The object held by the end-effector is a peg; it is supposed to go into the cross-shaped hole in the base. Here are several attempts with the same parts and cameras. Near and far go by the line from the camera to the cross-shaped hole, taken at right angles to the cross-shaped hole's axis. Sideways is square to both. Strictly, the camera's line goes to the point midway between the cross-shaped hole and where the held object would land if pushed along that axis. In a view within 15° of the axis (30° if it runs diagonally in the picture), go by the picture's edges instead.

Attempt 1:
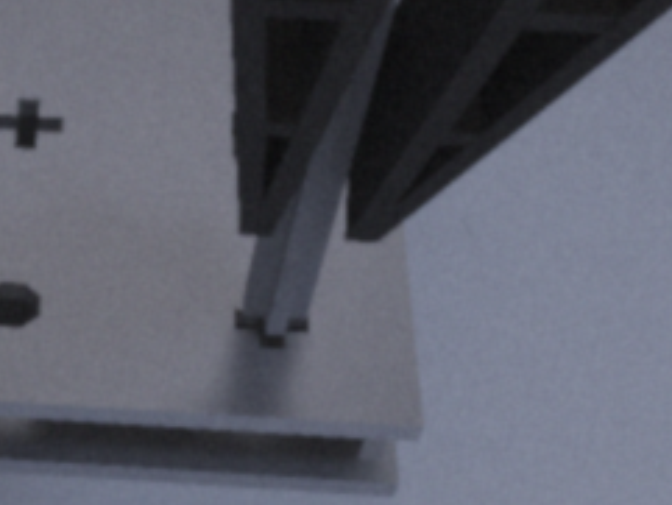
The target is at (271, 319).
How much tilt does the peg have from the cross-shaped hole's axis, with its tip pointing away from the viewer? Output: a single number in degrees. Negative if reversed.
0

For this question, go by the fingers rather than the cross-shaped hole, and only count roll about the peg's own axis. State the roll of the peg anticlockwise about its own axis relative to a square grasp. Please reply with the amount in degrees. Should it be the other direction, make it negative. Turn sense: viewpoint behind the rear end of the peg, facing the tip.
0

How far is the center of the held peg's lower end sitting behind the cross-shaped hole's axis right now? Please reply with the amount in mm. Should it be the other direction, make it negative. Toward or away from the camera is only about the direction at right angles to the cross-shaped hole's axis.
0.0

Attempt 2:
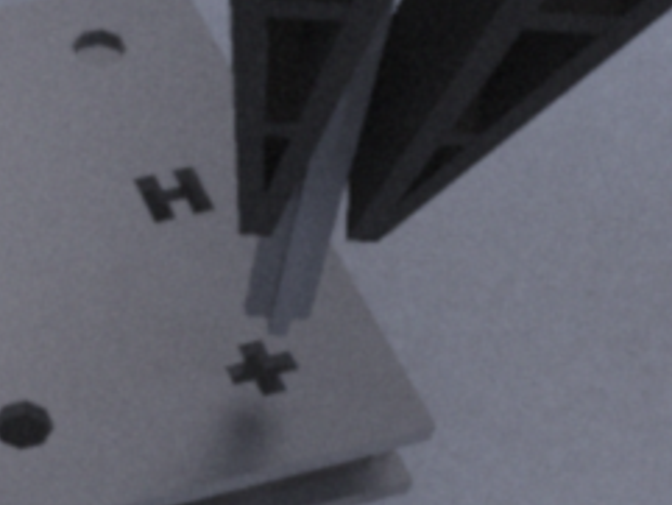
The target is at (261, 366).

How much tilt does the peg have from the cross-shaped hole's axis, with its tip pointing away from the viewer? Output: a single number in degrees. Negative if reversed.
0

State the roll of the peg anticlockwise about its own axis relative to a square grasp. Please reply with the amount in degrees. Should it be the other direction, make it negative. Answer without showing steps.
0

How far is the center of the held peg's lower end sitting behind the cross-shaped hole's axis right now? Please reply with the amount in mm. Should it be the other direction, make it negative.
-0.2

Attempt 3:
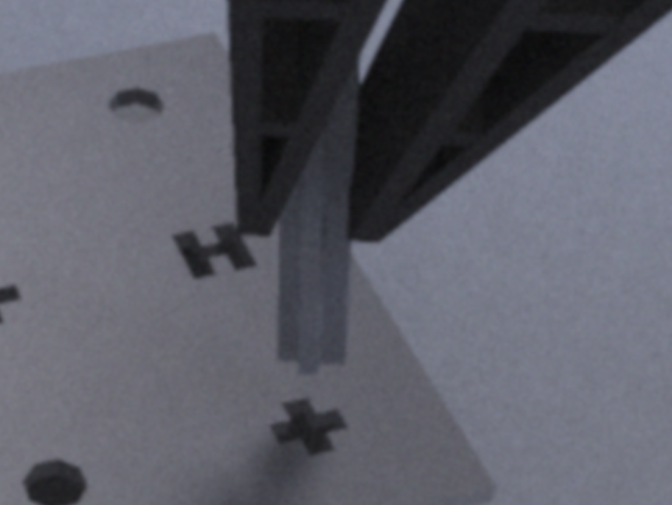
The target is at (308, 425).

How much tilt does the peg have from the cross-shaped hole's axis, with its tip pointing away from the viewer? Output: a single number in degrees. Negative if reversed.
-15

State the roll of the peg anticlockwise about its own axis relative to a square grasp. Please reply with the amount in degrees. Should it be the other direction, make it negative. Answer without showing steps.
-14

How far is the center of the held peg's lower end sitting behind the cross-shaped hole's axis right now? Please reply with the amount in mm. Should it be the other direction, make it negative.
2.7

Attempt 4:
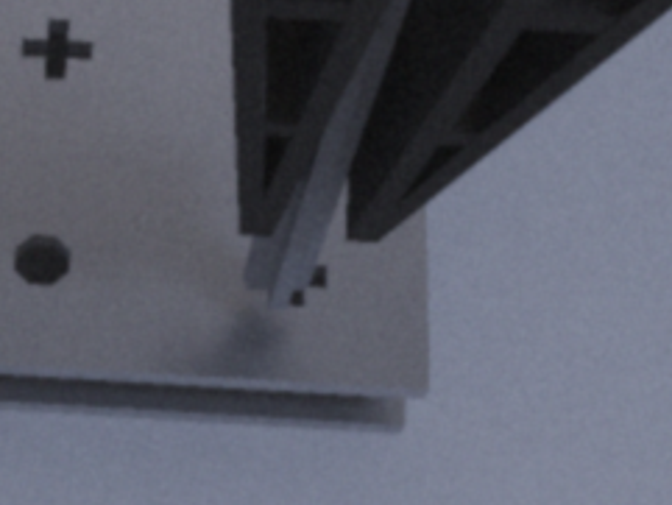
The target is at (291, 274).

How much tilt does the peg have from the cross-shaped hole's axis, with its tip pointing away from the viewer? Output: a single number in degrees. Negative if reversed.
-4

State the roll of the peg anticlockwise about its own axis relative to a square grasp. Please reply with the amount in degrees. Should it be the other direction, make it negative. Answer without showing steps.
5

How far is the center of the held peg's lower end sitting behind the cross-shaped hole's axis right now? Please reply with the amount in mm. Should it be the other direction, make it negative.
-5.6

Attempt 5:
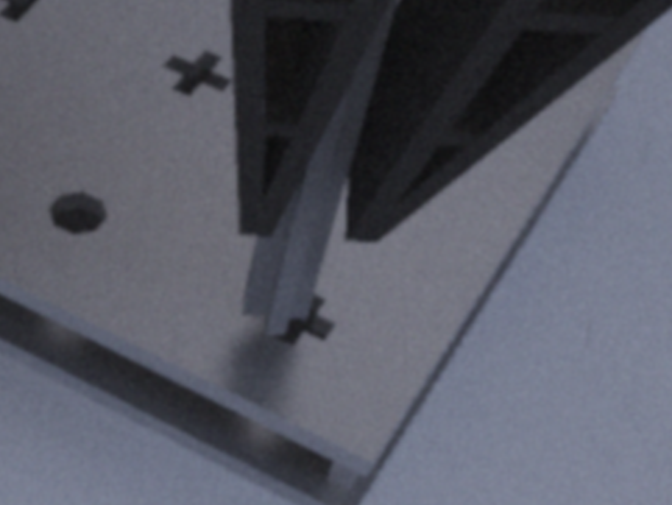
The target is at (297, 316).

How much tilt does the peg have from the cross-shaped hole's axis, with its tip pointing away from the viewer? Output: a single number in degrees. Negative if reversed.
0

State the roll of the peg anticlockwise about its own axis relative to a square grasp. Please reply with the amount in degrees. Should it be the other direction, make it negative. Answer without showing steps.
0

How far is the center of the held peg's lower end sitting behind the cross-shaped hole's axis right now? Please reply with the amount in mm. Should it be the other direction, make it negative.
-2.9

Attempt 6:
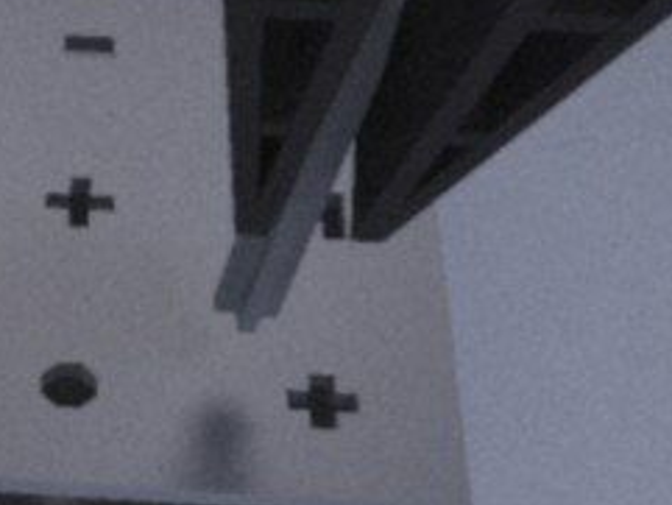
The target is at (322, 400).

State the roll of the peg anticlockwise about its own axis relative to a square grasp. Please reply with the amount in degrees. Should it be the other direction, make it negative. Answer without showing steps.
0

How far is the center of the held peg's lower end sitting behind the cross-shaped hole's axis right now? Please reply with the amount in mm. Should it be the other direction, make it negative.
1.8

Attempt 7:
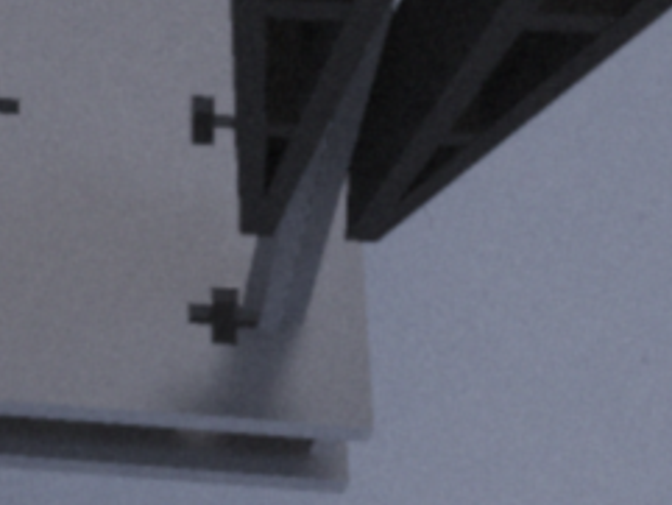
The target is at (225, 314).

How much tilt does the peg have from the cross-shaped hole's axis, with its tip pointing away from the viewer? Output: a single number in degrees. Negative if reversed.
-2

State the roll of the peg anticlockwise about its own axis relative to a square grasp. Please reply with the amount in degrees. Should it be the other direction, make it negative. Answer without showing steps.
-16

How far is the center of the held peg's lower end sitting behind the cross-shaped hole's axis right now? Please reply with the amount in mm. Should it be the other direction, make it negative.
2.3

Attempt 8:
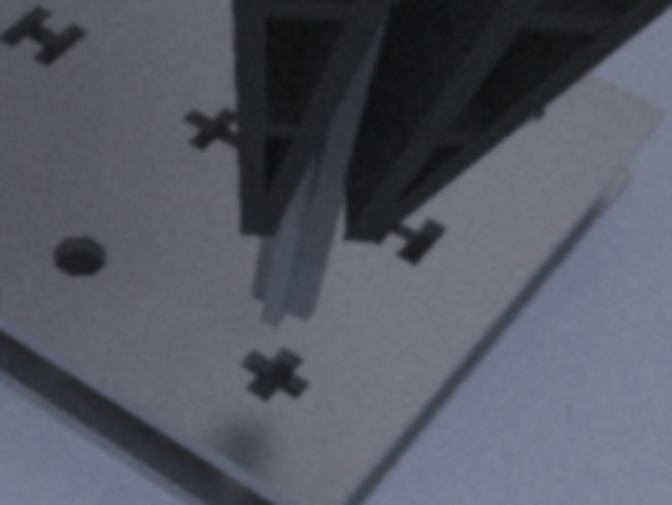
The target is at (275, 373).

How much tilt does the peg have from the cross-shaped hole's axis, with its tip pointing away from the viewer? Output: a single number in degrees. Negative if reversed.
3

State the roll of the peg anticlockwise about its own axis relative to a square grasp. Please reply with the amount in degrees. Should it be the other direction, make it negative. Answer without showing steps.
-27
